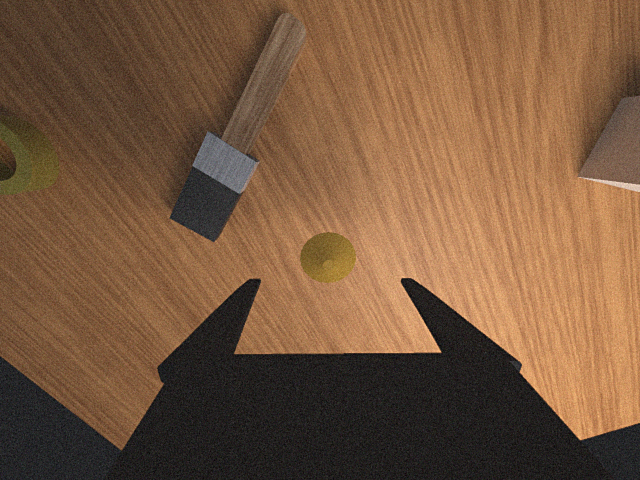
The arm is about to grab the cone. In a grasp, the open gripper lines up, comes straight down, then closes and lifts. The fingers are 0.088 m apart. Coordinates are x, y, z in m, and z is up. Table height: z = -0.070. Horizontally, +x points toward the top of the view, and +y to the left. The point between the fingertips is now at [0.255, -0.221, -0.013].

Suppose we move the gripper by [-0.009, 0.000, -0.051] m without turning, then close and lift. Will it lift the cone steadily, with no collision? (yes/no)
no

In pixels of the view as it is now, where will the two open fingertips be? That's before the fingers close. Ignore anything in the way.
[274, 258] and [380, 258]

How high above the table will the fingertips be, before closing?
0.005 m

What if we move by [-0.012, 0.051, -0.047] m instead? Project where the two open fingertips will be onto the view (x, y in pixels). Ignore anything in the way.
[210, 264] and [318, 264]

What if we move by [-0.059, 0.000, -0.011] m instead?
[270, 341] and [387, 340]
